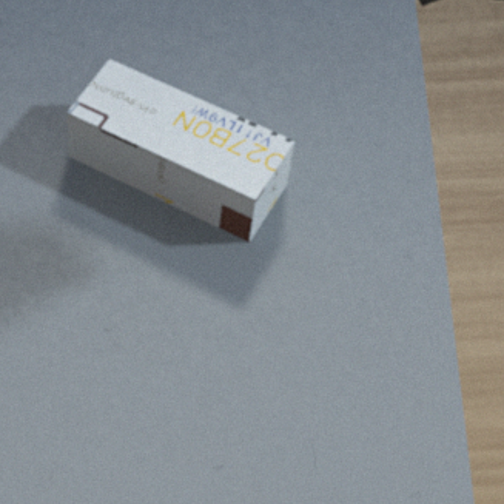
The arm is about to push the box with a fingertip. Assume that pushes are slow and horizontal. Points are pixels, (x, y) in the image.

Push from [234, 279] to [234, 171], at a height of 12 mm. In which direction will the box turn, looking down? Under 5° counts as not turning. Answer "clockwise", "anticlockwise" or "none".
anticlockwise
